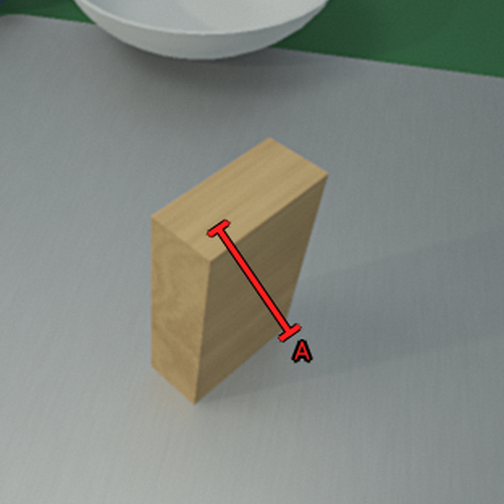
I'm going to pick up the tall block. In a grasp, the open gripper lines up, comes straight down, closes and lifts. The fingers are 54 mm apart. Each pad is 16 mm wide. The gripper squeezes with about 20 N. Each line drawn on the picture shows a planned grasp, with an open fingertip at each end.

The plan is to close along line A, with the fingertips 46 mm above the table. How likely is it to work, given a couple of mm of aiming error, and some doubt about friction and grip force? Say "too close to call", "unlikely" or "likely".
likely
